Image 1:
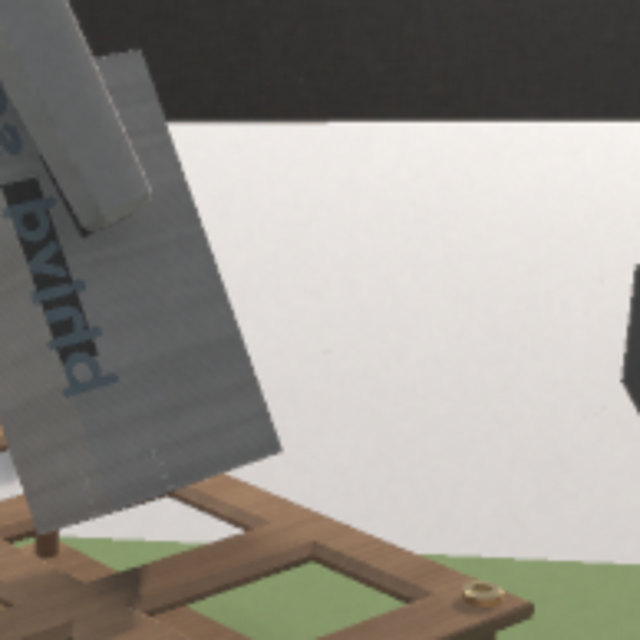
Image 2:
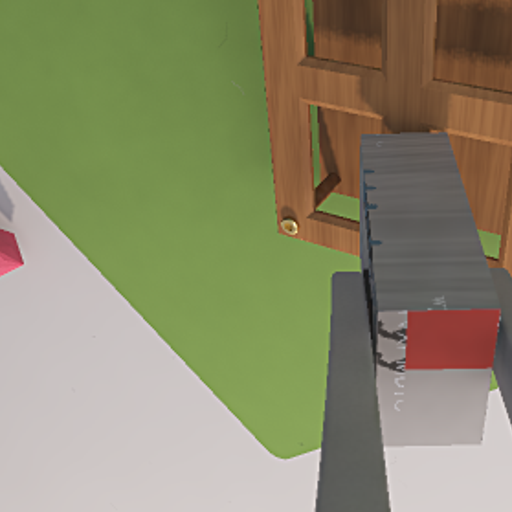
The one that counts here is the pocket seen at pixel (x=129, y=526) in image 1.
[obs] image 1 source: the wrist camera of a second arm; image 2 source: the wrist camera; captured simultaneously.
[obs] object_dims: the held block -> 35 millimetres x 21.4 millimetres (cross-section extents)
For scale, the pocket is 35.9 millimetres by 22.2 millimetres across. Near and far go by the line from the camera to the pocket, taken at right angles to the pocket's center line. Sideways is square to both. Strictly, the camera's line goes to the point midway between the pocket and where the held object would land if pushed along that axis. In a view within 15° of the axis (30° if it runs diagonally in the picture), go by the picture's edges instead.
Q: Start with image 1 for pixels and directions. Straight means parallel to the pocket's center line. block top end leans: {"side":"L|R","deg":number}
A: {"side":"L","deg":20}

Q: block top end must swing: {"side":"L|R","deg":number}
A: {"side":"R","deg":20}

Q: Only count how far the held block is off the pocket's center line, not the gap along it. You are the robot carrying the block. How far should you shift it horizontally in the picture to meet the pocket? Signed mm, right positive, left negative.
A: -5.1 mm

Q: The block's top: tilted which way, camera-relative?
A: Away from the camera.

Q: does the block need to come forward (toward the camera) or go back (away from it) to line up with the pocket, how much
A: back, 12.9 mm
